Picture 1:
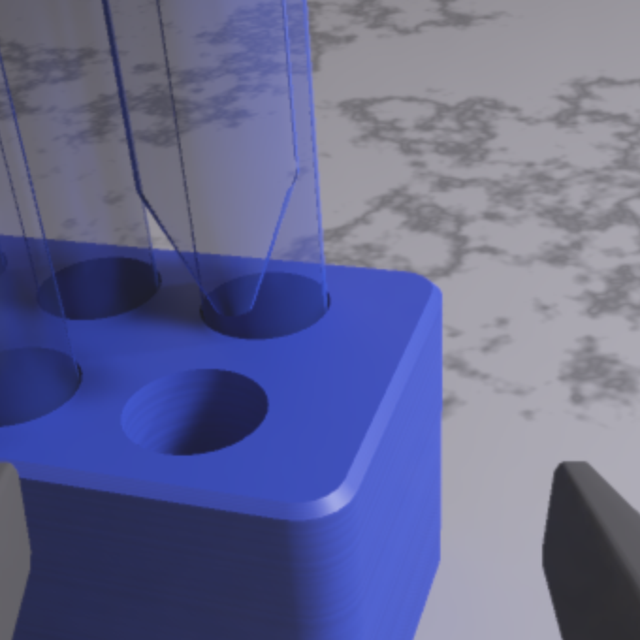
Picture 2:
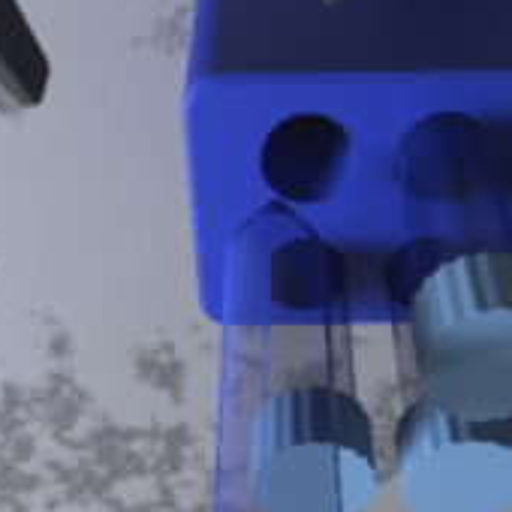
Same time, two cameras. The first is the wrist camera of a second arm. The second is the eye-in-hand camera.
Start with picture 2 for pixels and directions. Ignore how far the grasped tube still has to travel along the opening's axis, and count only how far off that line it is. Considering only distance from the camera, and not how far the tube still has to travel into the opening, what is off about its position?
It is too far from the camera
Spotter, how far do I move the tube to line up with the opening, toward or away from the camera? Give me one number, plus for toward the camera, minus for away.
+2.0 mm
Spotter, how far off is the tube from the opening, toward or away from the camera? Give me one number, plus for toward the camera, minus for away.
-2.0 mm
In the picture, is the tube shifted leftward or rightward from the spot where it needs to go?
It's shifted leftward.
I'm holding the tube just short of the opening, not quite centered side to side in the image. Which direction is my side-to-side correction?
Rightward.
